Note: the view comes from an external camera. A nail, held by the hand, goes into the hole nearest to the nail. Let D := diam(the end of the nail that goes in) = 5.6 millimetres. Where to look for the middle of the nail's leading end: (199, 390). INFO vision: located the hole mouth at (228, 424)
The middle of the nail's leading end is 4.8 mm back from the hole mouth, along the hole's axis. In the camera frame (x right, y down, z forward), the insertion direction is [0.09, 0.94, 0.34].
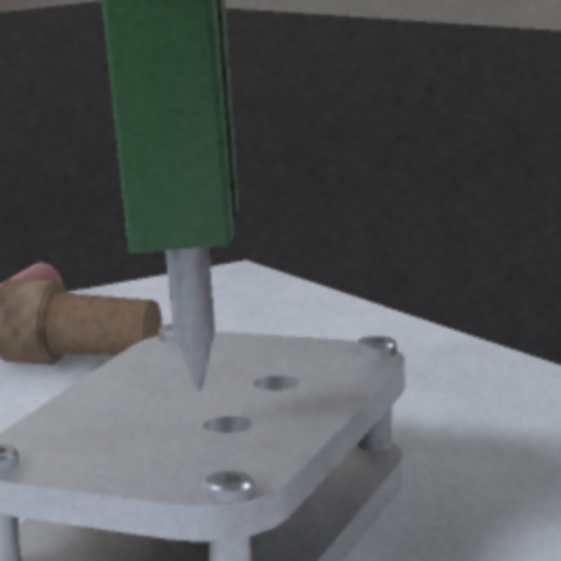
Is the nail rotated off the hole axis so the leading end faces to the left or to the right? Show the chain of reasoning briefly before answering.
Leading end at (199, 390)
10 mm back along its center line: (193, 319)
If it were straight, that would be at (197, 319)
The difference has a component of 4.0 px to the left
At about 7.58 px/mm, that's 4.0 / 7.58 = 0.5 mm
Its top leans asin(0.5 / 10) = 3° that way, so its leading end points to the right
Answer: Right
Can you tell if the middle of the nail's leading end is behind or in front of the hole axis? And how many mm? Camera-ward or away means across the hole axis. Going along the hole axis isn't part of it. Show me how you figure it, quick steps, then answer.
Leading end at (199, 390), hole at (228, 424)
Gap along the axis ≈ 4.8 mm
Pushed straight in, it lands at (200, 423)
Its miss has a component of 2.0 px away from the viewer
Scale that way ≈ 2.4 px/mm
Offset = 2.0 / 2.4 = 0.8 mm
Answer: 0.8 mm behind
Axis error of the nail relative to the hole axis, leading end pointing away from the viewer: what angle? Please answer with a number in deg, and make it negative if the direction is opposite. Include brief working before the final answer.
Leading end at (199, 390)
10 mm back along its center line: (193, 319)
If it were straight, that would be at (197, 319)
The difference has a component of 0.2 px toward the viewer
At about 1.98 px/mm, that's 0.2 / 1.98 = 0.1 mm
Its top leans asin(0.1 / 10) = 1° that way, so its leading end points away from the viewer
Answer: 1
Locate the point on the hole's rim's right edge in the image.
(254, 423)
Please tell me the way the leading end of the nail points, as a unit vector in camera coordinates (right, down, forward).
[0.14, 0.93, 0.34]
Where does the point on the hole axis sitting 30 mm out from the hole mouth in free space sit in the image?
(224, 206)
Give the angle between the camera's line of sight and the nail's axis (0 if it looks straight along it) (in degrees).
71
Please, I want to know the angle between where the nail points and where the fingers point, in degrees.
0
